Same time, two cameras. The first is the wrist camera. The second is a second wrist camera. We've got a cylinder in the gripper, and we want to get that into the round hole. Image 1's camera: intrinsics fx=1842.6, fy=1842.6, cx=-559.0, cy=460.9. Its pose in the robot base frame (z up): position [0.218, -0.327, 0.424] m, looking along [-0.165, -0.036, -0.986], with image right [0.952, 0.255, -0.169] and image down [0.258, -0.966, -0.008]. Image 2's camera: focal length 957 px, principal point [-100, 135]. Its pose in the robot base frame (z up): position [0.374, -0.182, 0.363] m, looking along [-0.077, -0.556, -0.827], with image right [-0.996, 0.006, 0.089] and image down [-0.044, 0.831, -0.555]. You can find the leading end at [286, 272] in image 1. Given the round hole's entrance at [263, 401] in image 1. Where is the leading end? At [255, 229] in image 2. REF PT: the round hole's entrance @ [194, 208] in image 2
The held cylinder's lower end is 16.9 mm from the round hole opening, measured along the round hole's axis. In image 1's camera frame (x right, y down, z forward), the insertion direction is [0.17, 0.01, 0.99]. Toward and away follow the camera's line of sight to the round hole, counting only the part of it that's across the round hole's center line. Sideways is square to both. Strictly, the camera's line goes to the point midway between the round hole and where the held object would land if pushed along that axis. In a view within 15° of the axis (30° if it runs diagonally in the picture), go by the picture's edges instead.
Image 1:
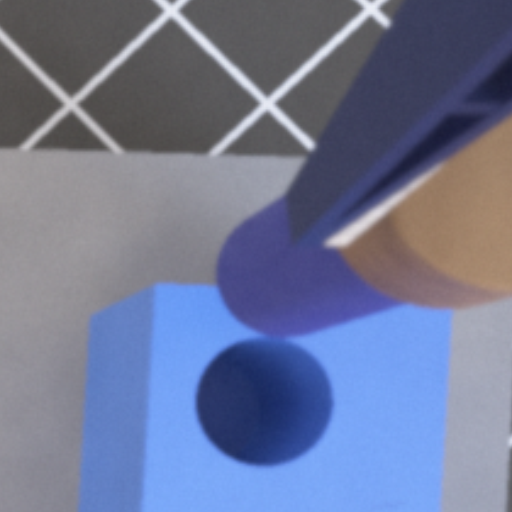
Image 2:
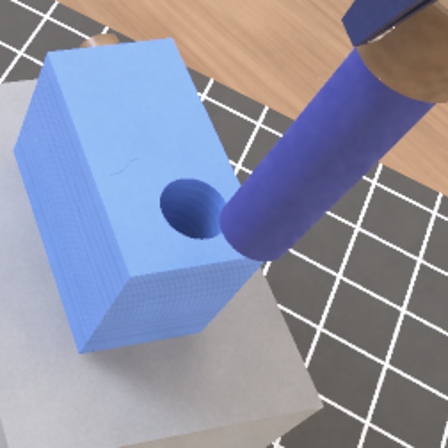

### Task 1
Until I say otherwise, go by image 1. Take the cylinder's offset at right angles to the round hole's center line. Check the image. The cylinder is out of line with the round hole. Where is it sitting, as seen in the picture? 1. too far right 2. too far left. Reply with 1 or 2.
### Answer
2
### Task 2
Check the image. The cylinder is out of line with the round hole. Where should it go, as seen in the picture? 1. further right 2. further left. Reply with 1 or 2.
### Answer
1
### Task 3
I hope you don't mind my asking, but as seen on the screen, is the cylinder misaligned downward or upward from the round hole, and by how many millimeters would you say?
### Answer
Upward, 15.6 mm
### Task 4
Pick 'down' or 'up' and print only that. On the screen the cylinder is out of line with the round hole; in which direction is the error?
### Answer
up
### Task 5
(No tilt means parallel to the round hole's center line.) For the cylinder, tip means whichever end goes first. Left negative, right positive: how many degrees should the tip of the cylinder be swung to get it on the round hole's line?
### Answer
-2.6°
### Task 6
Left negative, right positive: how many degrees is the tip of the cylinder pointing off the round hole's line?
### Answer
2.6°
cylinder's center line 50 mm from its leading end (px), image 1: [405, 216]
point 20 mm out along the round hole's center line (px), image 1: [307, 395]
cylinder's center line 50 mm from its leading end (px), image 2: [372, 99]
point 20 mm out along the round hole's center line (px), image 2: [223, 166]
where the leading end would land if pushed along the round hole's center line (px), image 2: [227, 261]
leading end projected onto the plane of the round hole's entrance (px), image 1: [250, 285]
